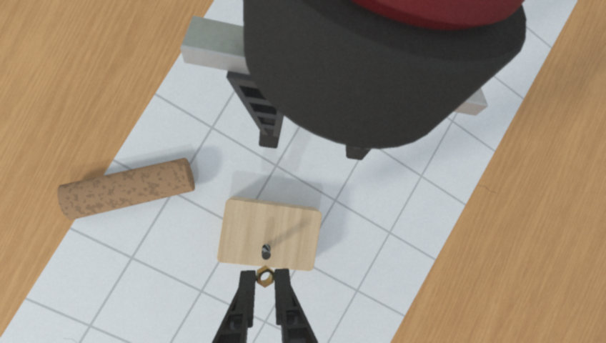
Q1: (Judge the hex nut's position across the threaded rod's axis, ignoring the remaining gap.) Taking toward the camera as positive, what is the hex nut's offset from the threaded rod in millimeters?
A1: -5.4 mm
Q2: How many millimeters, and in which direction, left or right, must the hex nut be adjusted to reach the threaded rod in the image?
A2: 1.2 mm, right
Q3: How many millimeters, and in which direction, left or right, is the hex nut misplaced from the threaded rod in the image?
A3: 1.2 mm, left
